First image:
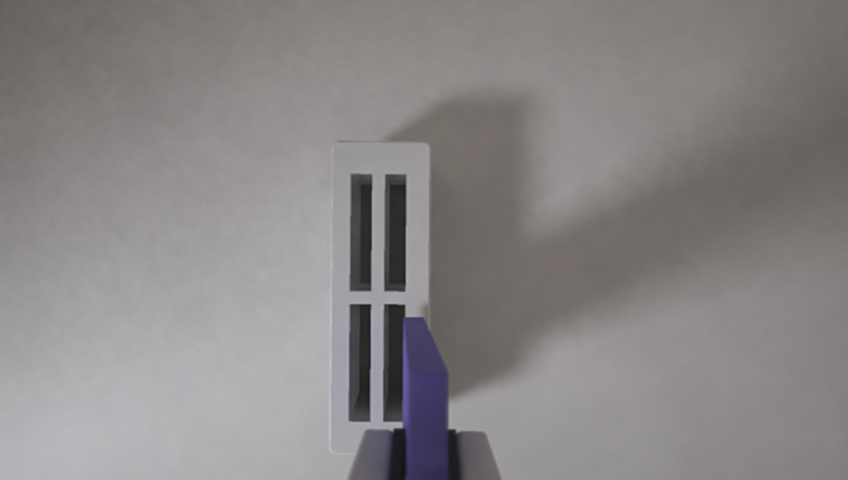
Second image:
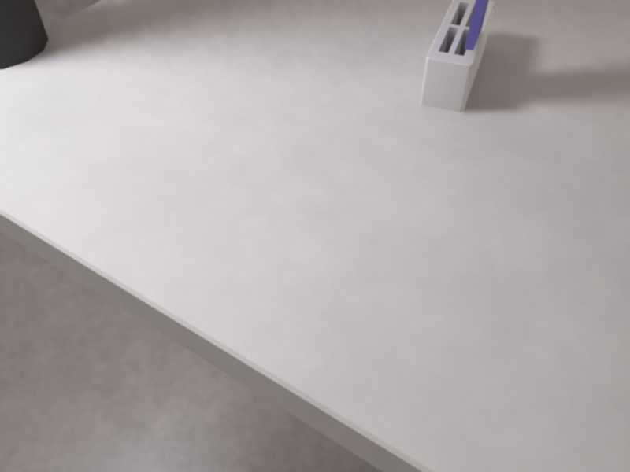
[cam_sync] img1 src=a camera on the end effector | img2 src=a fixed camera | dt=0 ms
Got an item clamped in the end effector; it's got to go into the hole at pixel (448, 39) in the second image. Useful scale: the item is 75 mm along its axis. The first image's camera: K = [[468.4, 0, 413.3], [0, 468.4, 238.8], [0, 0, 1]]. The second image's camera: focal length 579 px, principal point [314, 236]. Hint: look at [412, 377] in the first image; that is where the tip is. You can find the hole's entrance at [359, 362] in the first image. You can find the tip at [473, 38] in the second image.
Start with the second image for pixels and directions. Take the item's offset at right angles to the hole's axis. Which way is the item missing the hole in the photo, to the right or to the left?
It's missing it to the right.

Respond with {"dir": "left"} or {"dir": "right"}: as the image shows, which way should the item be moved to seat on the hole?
{"dir": "left"}

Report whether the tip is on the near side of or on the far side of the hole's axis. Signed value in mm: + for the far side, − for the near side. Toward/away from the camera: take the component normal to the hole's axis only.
-4.6

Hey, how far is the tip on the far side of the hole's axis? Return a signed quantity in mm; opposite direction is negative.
-4.6

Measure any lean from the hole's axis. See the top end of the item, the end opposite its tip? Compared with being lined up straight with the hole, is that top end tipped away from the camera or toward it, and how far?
Away from the camera, 2 degrees.

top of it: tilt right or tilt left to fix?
left

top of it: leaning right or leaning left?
right
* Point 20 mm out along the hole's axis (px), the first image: [351, 381]
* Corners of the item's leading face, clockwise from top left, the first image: [403, 316], [423, 316], [422, 438], [402, 438]
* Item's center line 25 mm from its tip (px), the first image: [415, 400]
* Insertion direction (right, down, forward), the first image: [0.00, 0.00, 1.00]
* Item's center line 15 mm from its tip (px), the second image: [478, 18]
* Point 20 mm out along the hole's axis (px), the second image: [453, 13]
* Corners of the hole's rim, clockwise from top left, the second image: [449, 26], [458, 28], [448, 53], [438, 51]
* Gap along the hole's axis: 5.6 mm
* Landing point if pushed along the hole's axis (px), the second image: [471, 45]
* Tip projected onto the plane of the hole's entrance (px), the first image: [413, 372]
